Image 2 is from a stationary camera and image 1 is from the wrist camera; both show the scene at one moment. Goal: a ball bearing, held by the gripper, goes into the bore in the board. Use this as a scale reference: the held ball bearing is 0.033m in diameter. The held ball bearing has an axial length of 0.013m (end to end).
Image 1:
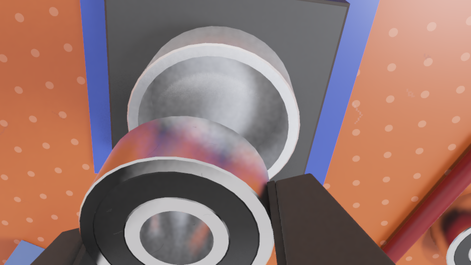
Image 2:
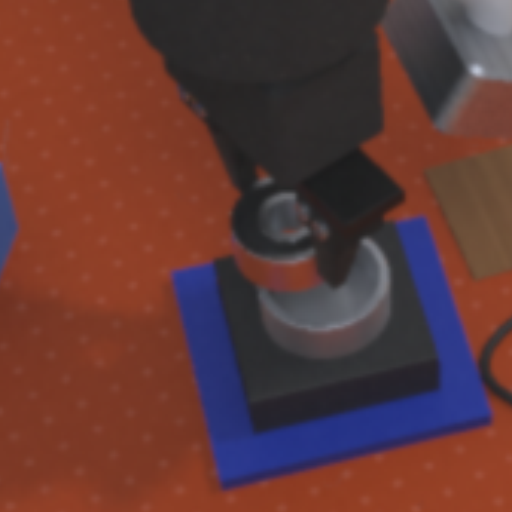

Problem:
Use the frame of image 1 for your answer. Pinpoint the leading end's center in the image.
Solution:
[187, 189]
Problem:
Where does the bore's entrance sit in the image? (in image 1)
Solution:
[213, 129]
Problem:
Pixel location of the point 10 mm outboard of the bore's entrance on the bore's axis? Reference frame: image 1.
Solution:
[209, 153]
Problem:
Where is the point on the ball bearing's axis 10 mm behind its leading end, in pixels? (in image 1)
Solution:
[179, 224]
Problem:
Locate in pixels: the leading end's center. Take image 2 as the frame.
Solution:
[291, 246]
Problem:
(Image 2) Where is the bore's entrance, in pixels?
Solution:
[323, 276]
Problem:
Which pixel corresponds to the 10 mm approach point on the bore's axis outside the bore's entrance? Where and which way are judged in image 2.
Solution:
[320, 254]
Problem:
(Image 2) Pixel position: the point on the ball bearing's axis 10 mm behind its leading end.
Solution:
[289, 224]
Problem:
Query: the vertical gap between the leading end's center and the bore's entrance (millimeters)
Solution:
12
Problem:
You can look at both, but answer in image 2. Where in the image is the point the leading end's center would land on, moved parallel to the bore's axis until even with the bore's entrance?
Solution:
[295, 273]
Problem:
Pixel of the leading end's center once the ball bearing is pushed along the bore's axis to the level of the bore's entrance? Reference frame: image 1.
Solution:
[195, 155]
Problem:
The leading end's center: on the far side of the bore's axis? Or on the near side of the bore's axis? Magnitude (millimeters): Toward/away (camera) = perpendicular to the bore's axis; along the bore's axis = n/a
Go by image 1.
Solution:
8 mm to the far side
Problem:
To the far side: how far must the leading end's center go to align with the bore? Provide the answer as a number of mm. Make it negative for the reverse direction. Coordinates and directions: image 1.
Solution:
-8
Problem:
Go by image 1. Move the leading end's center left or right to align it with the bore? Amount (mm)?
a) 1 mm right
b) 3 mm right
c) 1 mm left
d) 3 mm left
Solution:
b
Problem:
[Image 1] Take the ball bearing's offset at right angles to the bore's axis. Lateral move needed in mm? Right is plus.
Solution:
3 mm
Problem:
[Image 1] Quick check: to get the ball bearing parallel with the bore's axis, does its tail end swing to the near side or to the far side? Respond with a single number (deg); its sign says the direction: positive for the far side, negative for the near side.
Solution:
0
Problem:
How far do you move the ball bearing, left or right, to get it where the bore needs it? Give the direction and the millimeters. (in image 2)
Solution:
8 mm right
